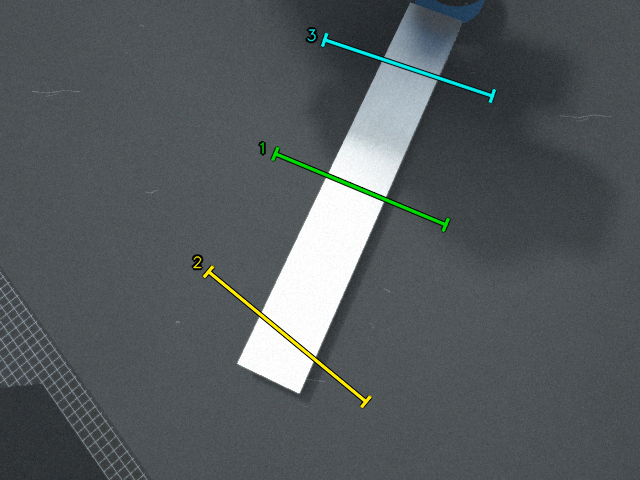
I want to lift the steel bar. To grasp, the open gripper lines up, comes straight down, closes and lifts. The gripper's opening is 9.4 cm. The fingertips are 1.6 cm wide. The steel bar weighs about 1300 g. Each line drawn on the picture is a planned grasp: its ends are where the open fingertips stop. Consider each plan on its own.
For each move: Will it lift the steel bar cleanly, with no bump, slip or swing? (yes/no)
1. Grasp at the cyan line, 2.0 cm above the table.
no
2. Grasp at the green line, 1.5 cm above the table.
yes
